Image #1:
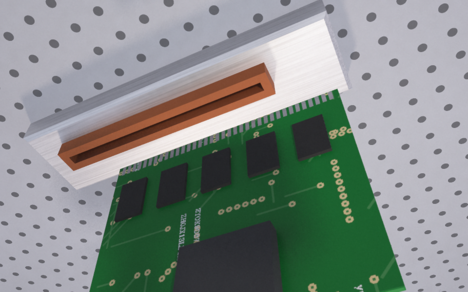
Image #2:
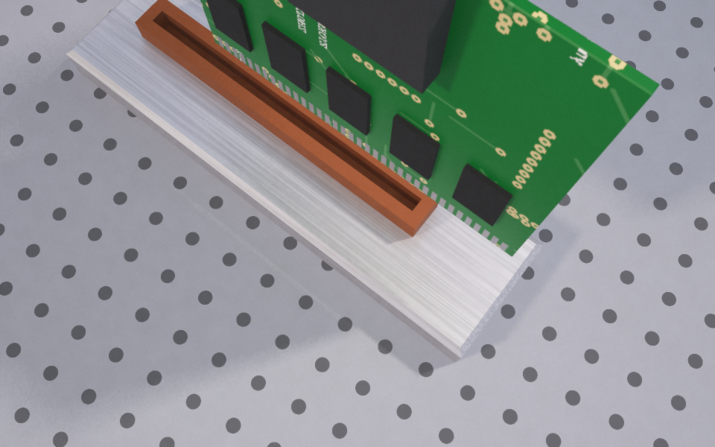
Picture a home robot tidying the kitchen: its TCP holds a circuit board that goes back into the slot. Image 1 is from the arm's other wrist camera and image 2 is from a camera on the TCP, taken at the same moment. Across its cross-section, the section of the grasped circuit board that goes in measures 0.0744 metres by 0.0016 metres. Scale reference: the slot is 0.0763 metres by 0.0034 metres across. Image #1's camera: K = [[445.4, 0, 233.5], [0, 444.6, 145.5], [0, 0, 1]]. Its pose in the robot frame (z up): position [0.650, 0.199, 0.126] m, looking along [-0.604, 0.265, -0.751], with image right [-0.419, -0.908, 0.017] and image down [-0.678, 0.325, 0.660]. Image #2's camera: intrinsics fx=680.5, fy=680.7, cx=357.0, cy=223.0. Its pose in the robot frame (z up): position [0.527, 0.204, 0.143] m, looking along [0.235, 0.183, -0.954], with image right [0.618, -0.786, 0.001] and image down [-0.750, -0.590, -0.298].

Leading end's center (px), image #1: (222, 133)
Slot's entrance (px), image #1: (160, 126)
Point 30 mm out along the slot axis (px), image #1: (150, 189)
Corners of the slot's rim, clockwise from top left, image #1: (68, 157), (260, 82), (264, 90), (74, 163)
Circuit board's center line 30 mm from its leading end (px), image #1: (221, 206)
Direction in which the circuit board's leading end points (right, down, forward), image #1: [-0.02, -0.66, 0.75]
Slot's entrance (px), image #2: (281, 106)
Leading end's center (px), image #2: (358, 141)
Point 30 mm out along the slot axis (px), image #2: (263, 30)
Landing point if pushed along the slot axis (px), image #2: (358, 169)
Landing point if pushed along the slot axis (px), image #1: (222, 105)

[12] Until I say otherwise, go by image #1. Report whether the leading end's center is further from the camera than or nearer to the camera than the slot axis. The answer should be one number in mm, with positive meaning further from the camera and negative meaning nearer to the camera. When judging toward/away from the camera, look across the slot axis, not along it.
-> -11.4

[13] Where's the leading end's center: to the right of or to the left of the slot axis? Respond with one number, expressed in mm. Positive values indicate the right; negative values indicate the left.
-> +20.1

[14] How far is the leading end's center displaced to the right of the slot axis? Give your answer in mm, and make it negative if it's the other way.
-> +20.1

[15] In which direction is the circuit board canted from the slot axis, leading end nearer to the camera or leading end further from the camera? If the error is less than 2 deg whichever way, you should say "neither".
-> neither
